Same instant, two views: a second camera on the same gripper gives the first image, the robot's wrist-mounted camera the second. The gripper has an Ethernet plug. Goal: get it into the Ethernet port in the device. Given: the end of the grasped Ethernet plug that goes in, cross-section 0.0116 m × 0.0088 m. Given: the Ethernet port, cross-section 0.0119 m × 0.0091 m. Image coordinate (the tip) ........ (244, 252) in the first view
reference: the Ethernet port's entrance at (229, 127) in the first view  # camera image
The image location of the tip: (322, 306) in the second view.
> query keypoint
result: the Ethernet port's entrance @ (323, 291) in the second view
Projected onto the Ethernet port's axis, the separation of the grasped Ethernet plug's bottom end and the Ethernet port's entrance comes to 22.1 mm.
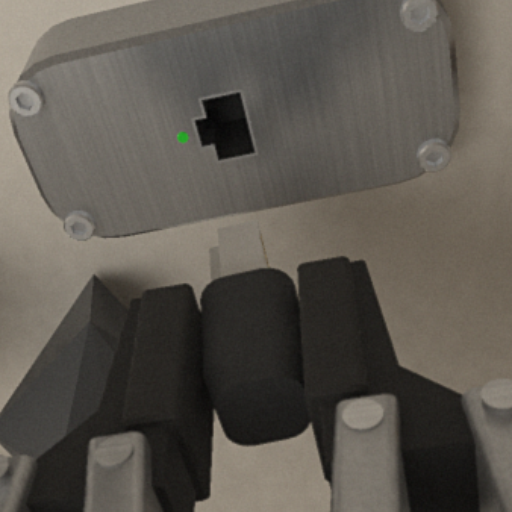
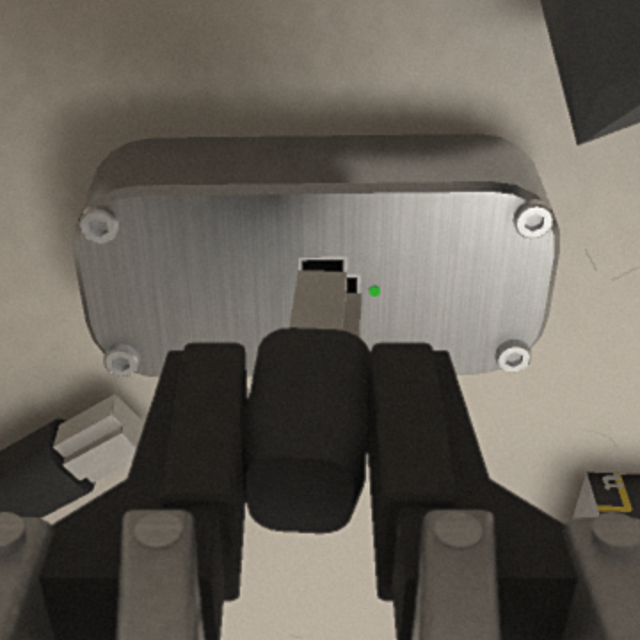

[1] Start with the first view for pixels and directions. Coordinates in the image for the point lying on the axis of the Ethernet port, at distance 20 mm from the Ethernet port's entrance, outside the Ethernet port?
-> (226, 185)
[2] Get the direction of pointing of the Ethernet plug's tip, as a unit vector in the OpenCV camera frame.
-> [-0.07, -0.64, 0.77]
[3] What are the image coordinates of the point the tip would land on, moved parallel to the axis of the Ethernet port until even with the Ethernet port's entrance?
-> (246, 184)
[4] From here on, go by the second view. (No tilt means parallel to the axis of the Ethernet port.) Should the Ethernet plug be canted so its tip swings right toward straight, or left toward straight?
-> Left
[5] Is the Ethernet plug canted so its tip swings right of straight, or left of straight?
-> Right
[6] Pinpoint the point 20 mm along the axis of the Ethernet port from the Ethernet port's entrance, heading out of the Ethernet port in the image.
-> (324, 364)
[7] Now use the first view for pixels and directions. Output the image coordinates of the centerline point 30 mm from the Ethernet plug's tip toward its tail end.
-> (259, 372)
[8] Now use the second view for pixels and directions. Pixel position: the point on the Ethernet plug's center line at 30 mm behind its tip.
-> (305, 449)
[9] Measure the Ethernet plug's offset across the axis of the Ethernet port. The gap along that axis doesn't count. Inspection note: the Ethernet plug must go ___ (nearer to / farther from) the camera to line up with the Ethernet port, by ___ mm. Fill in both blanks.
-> Farther from, 11.8 mm
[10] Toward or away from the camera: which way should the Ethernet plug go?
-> Away from the camera
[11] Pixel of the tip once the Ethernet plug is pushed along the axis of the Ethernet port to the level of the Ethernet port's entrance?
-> (320, 226)
